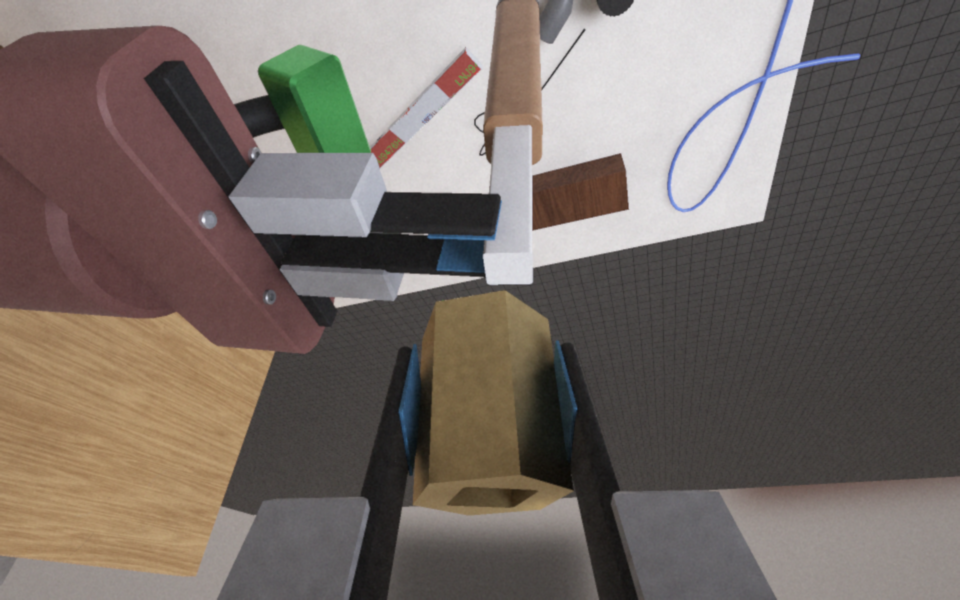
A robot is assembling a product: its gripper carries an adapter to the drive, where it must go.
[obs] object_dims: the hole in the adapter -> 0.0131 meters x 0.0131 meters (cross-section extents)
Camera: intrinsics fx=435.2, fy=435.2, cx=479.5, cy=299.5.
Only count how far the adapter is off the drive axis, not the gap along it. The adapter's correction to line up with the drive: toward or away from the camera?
Away
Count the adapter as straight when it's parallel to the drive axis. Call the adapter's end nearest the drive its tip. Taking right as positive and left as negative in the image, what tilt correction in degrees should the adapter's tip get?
5.6°
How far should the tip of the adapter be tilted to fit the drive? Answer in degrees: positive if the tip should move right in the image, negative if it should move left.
+5.6°
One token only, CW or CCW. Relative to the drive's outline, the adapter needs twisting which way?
CCW
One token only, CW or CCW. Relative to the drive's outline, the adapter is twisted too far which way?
CW
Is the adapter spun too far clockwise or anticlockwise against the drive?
clockwise
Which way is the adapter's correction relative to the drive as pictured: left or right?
Right
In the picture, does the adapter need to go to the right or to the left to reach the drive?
It needs to go to the right.
